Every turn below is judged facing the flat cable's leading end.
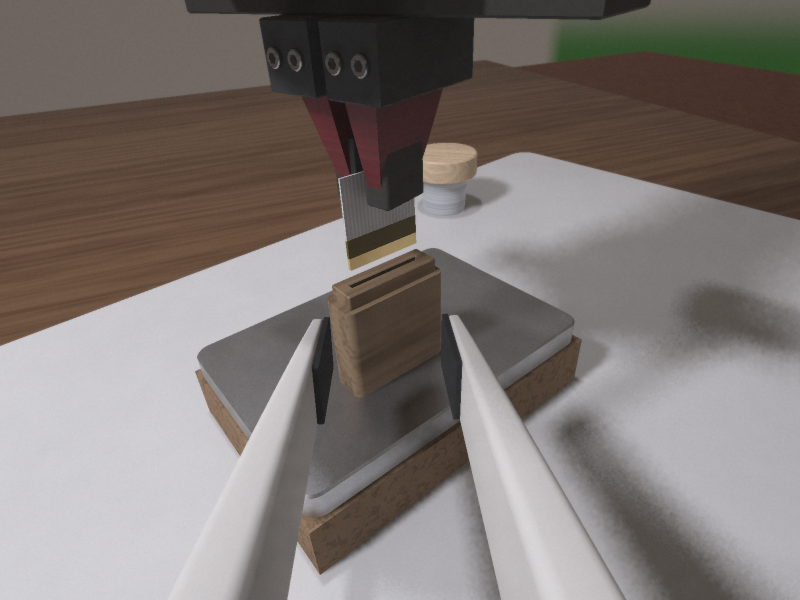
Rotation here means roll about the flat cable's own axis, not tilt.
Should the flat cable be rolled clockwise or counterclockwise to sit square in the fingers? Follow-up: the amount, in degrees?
Clockwise, 11.4°
